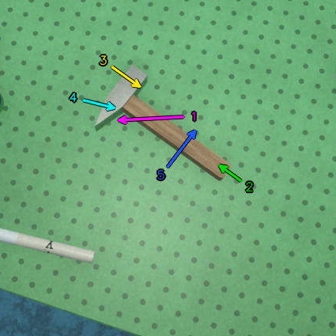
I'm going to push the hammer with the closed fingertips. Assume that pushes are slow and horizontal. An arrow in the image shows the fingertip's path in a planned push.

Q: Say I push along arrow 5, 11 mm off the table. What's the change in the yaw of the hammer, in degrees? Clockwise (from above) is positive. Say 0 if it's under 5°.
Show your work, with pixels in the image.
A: The push goes from (167, 166) to (194, 131).
In the image, it goes mostly up.
The center of mass is at (127, 99).
The push's line passes right of the center of mass.
Pushing up, right of the center of mass, turns it counterclockwise.
Answer: -19
